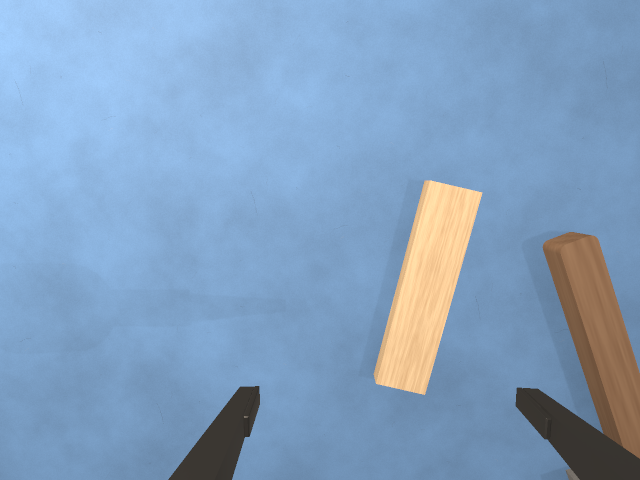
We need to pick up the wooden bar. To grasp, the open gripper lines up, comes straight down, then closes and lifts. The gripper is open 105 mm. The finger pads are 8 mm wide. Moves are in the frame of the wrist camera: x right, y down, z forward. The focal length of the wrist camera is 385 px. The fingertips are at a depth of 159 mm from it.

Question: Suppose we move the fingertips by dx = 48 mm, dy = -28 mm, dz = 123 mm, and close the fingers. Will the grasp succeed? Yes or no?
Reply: Yes
